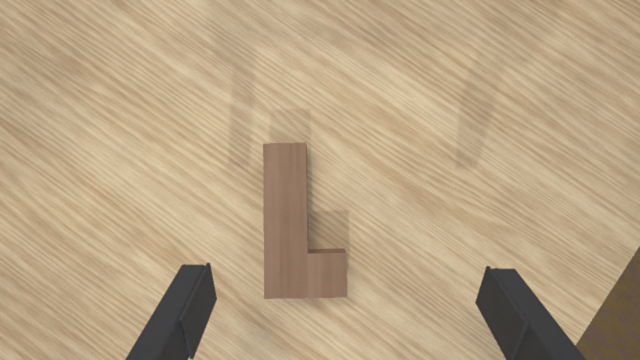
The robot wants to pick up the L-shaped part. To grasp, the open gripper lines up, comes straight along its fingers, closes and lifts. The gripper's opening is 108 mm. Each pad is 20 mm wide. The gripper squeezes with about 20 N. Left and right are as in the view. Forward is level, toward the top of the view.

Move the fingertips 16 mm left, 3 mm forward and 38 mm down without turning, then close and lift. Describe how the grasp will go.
It's held firmly, and lifts cleanly.
